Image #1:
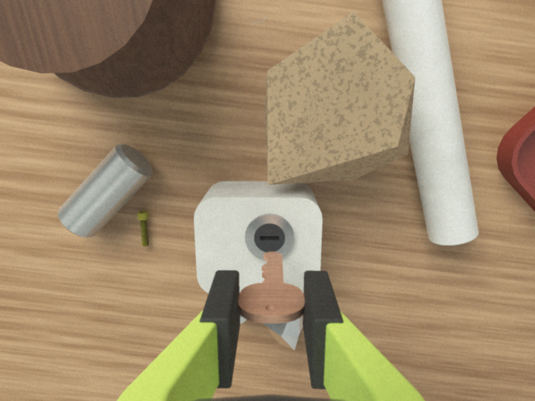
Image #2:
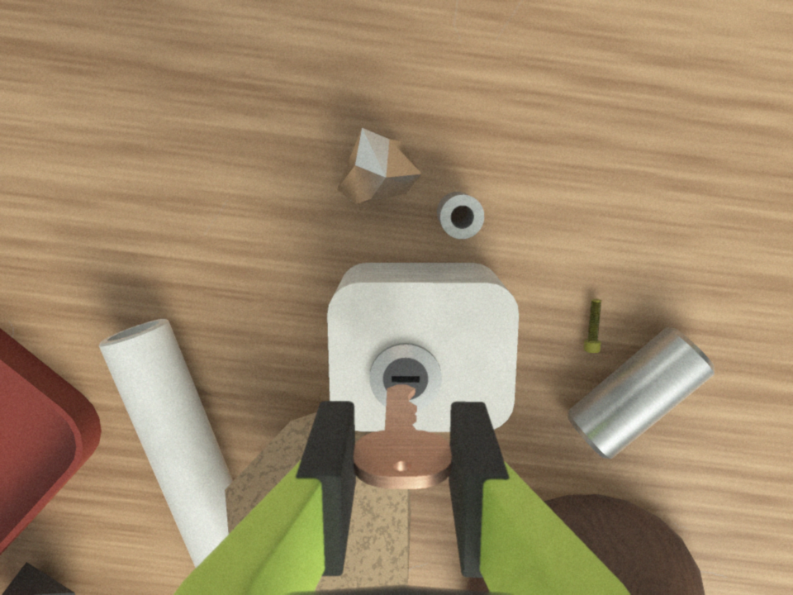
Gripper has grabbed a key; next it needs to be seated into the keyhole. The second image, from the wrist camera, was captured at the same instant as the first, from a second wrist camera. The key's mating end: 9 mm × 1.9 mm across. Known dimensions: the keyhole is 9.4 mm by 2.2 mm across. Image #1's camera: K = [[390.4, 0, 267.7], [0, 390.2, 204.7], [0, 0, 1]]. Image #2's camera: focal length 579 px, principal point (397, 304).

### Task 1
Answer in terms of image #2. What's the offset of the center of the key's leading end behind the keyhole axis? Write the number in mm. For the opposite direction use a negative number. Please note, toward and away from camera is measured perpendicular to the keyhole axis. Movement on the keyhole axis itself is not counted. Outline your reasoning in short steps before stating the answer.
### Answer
Image #2: tip at (401, 387), keyhole at (405, 379)
Image #1: tip at (272, 253), keyhole at (269, 238)
Let g be the gap along the axis, d the offset away from image #2's camera, and s the offset to the right in image #2
s ≈ -1.2 mm
In image #2 it looks 2.5 mm out along the axis: 0.36 g + 0.93 d + 0.01 s = 2.5
In image #1 it looks 6.9 mm out along the axis: 0.35 g - 0.94 d + 0.02 s = 6.9
Solving: g = 13.3 mm, d = -2.4 mm
Answer: -2.4
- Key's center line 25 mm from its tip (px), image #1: (271, 278)
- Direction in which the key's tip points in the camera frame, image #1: [0.01, -0.27, 0.96]
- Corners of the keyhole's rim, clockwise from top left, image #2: (391, 375), (419, 376), (419, 382), (391, 382)
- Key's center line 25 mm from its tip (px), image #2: (402, 423)
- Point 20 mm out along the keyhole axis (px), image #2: (405, 403)
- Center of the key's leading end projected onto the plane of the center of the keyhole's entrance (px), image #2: (402, 372)
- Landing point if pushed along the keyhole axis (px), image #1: (272, 242)
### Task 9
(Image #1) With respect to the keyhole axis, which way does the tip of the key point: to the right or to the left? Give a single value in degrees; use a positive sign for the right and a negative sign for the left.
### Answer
0
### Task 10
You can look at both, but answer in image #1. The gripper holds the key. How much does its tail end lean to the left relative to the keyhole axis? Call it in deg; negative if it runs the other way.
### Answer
0
